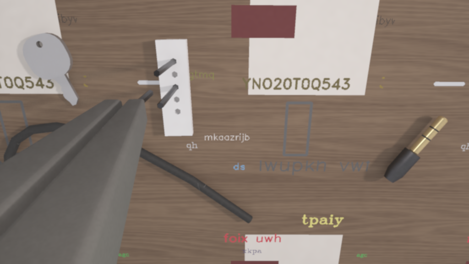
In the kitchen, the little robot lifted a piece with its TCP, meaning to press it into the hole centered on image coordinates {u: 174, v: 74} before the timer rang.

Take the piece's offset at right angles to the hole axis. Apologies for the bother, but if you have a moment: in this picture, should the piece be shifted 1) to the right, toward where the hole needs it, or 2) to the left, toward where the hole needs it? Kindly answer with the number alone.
1
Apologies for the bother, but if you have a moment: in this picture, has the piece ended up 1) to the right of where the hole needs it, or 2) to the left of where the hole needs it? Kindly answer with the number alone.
2
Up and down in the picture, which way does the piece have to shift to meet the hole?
Up
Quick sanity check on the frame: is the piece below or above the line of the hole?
Below
